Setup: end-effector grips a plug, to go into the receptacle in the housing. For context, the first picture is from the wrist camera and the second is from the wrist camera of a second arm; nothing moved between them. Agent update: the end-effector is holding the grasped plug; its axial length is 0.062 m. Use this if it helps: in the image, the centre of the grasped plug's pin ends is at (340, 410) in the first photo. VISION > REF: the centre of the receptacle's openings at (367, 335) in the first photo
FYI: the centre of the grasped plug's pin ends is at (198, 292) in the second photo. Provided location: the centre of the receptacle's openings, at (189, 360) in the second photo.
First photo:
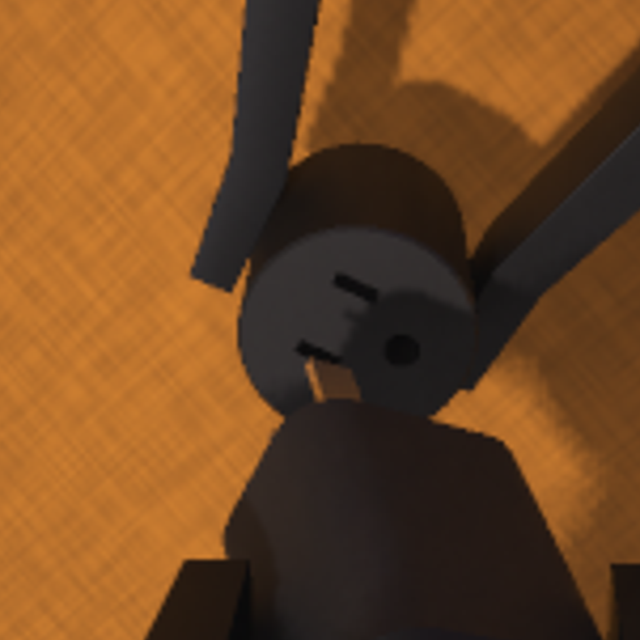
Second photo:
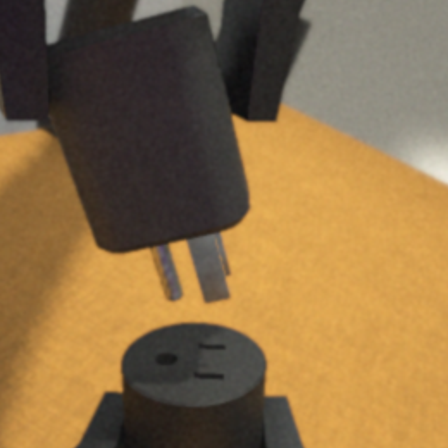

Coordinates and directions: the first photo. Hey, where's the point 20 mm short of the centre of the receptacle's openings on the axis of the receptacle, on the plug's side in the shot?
(366, 401)
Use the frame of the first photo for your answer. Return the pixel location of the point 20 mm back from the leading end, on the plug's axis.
(371, 501)
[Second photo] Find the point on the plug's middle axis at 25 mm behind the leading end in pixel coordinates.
(170, 196)
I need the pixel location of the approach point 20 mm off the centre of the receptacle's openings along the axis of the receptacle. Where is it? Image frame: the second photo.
(189, 288)
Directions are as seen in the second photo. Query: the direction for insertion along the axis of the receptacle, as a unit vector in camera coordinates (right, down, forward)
[-0.03, 0.90, 0.44]
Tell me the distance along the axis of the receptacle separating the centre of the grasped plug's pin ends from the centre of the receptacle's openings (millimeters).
16.5
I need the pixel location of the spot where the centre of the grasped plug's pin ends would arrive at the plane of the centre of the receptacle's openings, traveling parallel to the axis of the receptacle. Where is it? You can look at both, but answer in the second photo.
(198, 349)
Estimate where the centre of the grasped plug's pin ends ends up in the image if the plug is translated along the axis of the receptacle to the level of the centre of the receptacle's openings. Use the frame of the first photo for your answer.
(343, 355)
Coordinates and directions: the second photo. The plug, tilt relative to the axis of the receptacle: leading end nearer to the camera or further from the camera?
nearer
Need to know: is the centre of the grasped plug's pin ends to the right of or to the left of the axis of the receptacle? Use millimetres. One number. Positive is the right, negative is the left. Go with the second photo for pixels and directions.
+2.1
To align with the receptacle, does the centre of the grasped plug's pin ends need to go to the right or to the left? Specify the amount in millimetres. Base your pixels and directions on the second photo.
2.1 mm left
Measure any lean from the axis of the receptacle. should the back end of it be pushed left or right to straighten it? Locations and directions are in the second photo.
right
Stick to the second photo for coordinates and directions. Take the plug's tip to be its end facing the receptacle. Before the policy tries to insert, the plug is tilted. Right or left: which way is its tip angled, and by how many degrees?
Right, 15 degrees
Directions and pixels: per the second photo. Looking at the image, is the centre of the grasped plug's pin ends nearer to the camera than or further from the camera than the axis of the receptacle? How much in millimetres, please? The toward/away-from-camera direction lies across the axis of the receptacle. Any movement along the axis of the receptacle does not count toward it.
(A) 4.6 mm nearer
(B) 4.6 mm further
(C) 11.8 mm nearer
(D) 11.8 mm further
B
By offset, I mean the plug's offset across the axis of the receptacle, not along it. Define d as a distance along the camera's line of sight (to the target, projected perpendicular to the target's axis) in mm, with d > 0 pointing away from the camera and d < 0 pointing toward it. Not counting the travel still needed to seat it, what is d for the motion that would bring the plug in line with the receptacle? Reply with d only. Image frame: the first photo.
-3.6
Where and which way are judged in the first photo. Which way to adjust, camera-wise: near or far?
Near.
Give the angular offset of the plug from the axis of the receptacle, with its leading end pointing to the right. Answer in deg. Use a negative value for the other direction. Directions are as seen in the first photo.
-14
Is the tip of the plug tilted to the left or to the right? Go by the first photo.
The tip is tilted to the left.
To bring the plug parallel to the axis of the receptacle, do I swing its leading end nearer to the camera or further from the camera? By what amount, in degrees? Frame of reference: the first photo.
7° further
